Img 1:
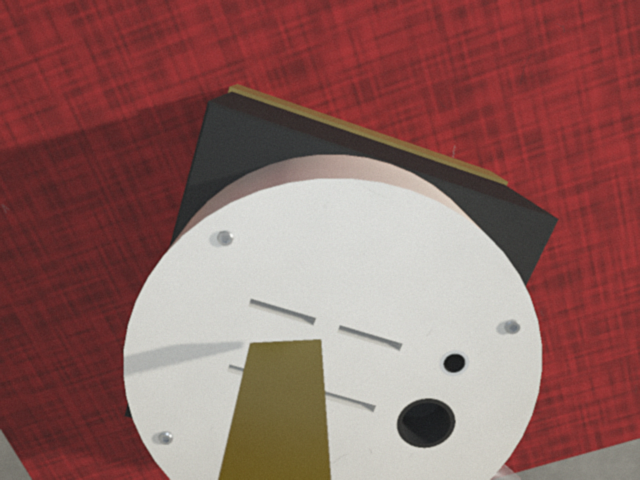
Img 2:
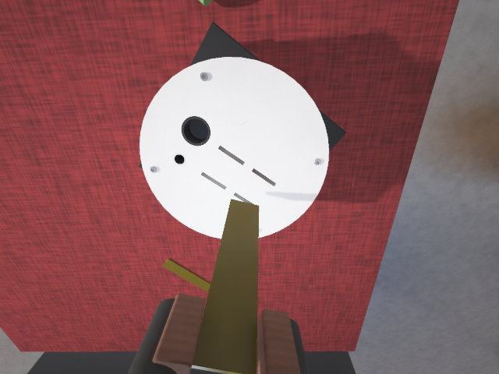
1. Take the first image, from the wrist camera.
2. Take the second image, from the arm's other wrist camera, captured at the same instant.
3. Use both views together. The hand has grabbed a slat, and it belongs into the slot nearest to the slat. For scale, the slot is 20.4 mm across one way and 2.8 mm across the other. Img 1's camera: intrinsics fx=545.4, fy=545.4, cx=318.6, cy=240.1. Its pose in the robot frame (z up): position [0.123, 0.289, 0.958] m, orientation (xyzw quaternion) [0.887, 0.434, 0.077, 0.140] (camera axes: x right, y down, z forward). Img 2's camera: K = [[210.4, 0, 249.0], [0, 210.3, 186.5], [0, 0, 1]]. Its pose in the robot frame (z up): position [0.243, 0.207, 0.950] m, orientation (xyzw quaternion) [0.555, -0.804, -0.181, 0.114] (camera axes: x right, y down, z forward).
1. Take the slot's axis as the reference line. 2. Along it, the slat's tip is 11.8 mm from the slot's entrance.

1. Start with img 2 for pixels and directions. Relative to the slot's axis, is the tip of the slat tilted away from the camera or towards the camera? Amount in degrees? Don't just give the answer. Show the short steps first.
If it were straight, the slat would be seen about 29° from end-on
It's seen about 33° from end-on
Its tail end leans 33 - 29 = 4° away from the camera, so its tip points towards the camera
Answer: towards, 4°

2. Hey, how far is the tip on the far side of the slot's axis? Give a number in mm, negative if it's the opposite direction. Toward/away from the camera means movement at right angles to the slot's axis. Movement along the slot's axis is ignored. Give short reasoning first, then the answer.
Img 2: tip at x=244, y=203, slot at x=245, y=200
Img 1: tip at x=285, y=344, slot at x=282, y=312
Let g be the gap along the axis, d the offset away from img 2's camera, and s the offset to the right in img 2
s ≈ -0.5 mm
In img 2 it looks 1.8 mm out along the axis: 0.48 g + 0.88 d = 1.8
In img 1 it looks 8.7 mm out along the axis: 0.44 g - 0.85 d + 0.3 s = 8.7
Solving: g = 11.7 mm, d = -4.3 mm
Answer: -4.3

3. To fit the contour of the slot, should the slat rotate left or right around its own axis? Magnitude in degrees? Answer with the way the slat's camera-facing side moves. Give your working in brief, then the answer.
Across its tip, its midline runs from x=230, y=200 to x=258, y=206
Matched to the slot, that would run from x=232, y=195 to x=256, y=210
So it's rolled about 21° left
Answer: right, 21°

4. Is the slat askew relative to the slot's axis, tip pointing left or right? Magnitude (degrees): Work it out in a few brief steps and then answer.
Tip at x=244, y=203
50 mm back along its center line: x=237, y=260
If it were straight, that would be at x=240, y=255
The difference has a component of 2.8 px left
At about 2.1 px/mm, that's 2.8 / 2.1 = 1.3 mm
Its tail end leans asin(1.3 / 50) = 1° that way, so its tip points right
Answer: right, 1°
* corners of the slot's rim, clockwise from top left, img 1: x=250, y=298, x=316, y=317, x=313, y=325, x=248, y=306
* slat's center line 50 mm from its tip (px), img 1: x=276, y=456
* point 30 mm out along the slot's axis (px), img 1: x=276, y=366
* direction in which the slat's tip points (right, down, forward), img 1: [-0.02, -0.24, 0.97]
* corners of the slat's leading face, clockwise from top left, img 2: x=230, y=198, x=259, y=205, x=258, y=208, x=230, y=201
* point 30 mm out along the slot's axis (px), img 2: x=243, y=224
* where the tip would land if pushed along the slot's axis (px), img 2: x=245, y=195
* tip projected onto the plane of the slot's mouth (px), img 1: x=287, y=324

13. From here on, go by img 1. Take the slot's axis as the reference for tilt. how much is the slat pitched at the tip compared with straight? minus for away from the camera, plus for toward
-4°

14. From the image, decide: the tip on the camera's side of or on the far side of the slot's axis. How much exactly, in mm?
far side, 4.0 mm

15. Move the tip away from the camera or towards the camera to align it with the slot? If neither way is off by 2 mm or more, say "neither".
towards
